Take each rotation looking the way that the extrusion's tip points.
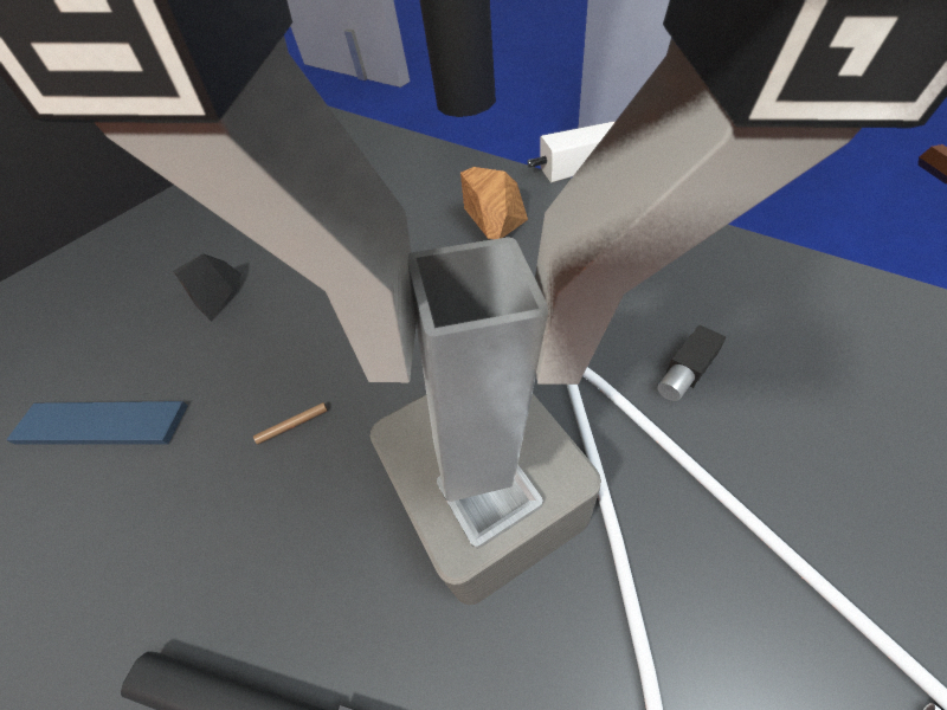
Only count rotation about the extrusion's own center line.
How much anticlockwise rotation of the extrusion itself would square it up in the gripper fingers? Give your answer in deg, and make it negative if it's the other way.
-14.7
